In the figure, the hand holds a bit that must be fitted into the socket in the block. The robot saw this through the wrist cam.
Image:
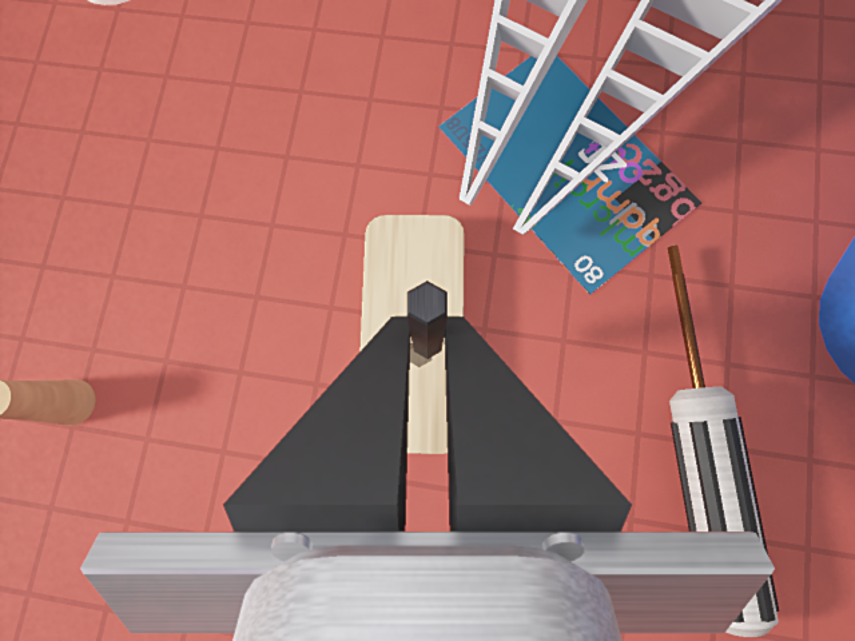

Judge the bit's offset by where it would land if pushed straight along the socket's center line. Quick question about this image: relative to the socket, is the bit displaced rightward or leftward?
It's displaced rightward.
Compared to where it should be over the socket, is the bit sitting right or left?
right
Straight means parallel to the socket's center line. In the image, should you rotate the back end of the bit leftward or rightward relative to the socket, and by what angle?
Leftward, 3°
